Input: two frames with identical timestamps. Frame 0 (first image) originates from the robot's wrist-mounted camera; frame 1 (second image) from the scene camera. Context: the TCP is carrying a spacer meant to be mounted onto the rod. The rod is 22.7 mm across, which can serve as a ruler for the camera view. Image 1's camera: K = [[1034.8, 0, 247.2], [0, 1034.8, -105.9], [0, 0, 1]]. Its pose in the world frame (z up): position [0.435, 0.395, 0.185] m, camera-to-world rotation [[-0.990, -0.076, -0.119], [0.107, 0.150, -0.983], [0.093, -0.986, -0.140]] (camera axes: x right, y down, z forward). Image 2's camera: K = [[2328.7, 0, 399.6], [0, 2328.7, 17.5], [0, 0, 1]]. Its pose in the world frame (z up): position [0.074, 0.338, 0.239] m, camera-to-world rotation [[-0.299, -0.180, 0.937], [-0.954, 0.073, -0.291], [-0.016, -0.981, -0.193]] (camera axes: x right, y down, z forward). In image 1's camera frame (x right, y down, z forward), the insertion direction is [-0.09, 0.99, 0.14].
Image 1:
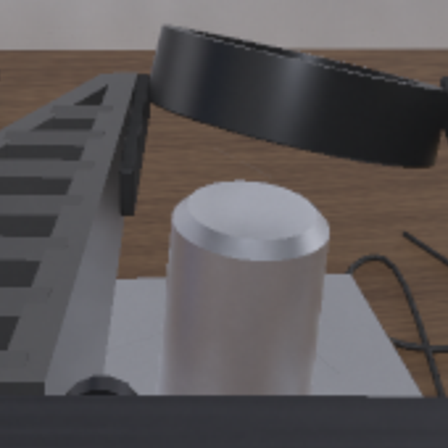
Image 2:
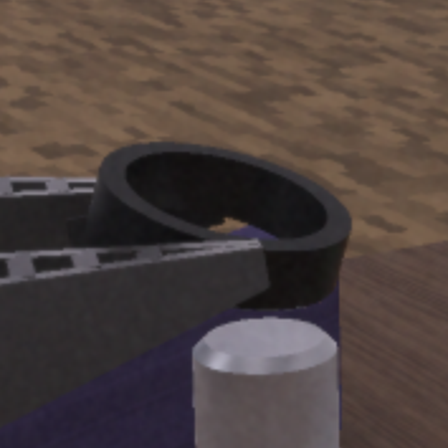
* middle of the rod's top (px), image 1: [252, 208]
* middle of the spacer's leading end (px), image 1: [288, 129]
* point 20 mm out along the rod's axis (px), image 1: [265, 74]
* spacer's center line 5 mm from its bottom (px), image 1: [296, 92]
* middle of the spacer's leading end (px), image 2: [211, 252]
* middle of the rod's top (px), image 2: [264, 337]
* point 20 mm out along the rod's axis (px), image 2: [261, 213]
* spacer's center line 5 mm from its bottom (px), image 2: [219, 223]
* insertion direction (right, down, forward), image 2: [0.02, 0.98, 0.19]
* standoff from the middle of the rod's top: 15.3 mm
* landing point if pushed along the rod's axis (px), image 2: [215, 348]
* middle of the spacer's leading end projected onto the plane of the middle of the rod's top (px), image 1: [277, 237]

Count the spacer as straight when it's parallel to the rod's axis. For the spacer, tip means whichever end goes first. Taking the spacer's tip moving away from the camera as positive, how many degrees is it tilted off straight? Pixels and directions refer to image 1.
-14.8°

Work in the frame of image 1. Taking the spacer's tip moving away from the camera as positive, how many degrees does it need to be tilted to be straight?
14.8°

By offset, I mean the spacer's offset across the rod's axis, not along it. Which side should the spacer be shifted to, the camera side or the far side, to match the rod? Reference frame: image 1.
The far side, 8.0 mm.

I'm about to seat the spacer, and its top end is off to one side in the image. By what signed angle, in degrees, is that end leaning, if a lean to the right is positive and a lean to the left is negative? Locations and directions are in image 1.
6.7°

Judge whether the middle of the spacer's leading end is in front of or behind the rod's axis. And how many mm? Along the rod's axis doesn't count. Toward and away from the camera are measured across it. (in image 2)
4.4 mm in front

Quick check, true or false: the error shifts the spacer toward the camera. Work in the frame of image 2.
True
